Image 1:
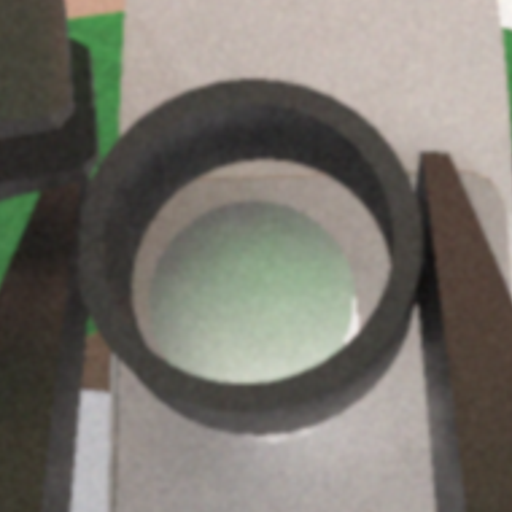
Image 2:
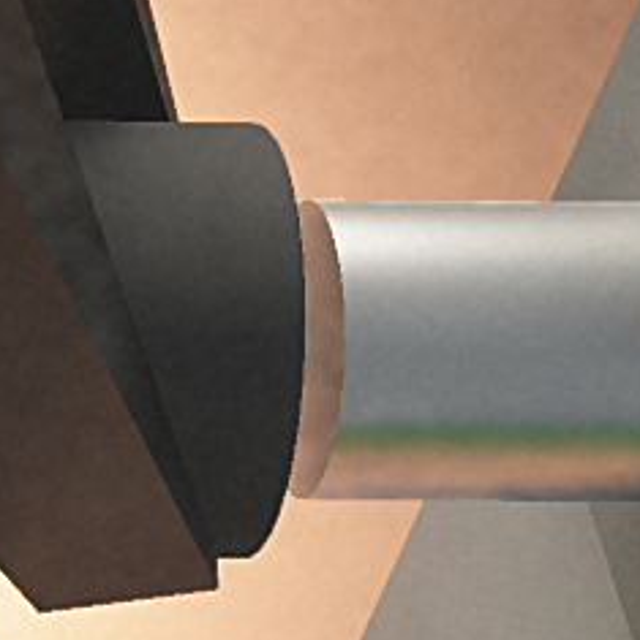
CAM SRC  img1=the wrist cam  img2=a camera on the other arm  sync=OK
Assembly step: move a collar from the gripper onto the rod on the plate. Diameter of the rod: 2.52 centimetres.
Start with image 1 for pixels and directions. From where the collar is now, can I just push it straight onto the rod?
Yes. It's lined up and straight, so guide it straight on.
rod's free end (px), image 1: (251, 298)
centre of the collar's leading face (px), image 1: (261, 282)
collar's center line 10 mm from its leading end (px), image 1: (253, 259)
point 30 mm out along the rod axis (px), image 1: (222, 223)
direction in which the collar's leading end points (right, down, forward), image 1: [0.09, 0.39, 0.92]
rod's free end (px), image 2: (301, 350)
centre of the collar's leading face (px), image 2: (247, 343)
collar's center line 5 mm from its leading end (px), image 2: (188, 342)
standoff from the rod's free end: 4.1 mm
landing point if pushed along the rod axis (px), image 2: (295, 343)
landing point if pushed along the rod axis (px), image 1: (264, 291)
